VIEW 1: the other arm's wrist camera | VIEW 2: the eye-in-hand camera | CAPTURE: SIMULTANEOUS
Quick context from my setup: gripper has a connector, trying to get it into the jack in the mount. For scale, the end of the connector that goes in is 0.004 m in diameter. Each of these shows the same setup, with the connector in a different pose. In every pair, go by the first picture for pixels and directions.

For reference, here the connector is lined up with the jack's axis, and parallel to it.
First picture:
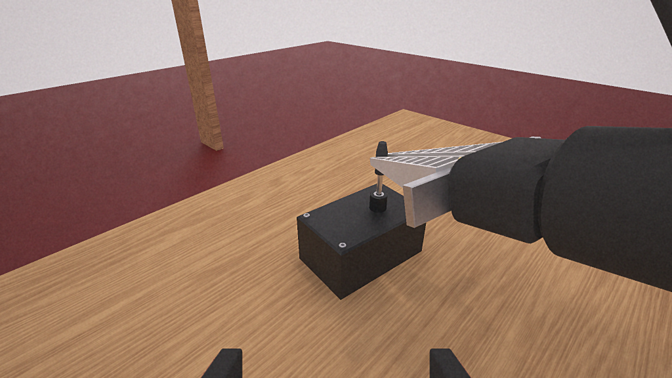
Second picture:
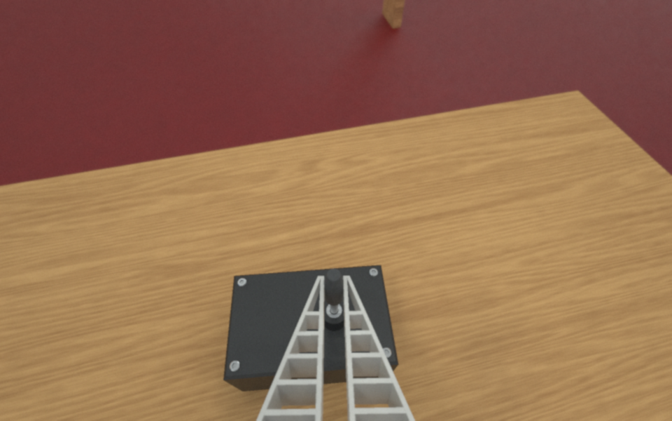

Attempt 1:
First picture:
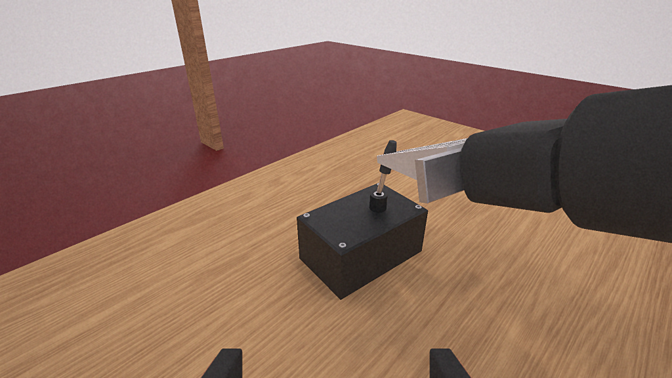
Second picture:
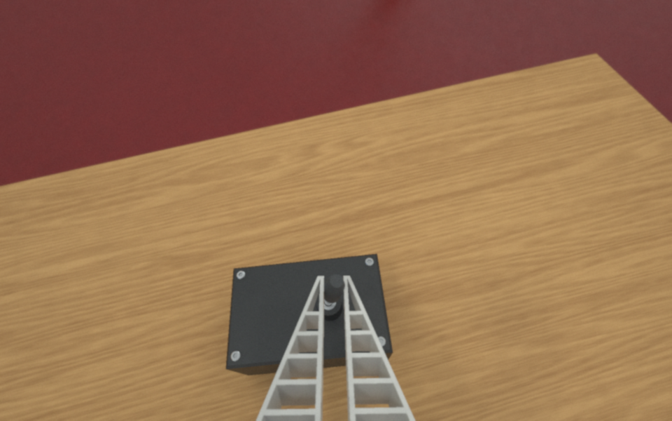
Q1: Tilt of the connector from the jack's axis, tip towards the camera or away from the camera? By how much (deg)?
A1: Towards, 3 degrees

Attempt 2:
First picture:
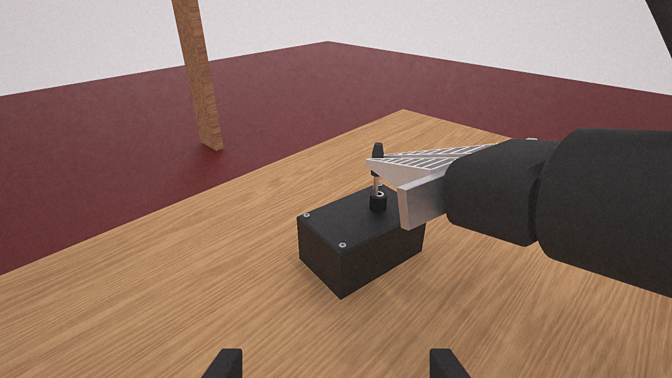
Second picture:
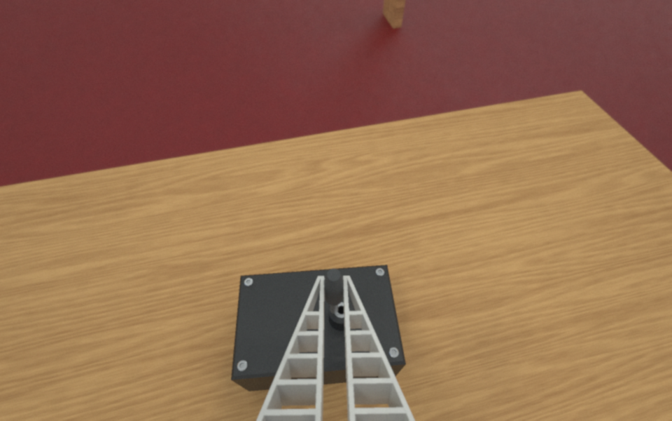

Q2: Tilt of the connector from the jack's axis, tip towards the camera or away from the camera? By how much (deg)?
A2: 0 degrees

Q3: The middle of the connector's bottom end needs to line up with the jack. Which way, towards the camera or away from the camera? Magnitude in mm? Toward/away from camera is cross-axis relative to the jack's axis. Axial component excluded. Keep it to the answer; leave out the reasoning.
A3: Away, 2 mm

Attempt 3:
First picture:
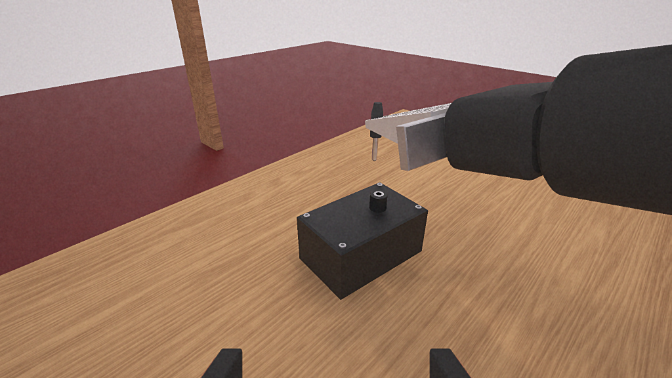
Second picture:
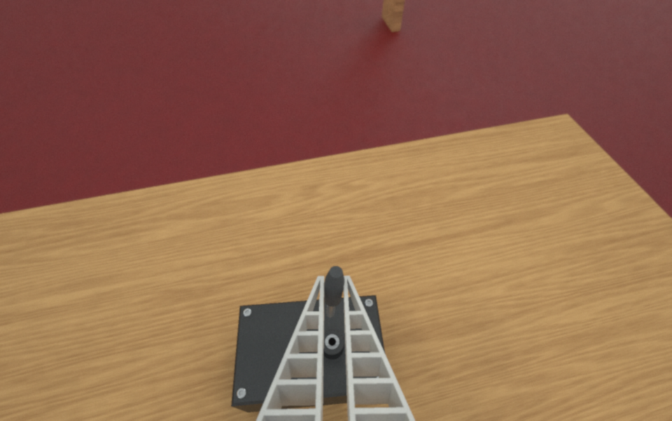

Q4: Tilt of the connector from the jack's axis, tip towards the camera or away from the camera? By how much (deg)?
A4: Towards, 6 degrees

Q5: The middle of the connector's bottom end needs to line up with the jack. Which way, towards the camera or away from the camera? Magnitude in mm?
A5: Towards, 5 mm
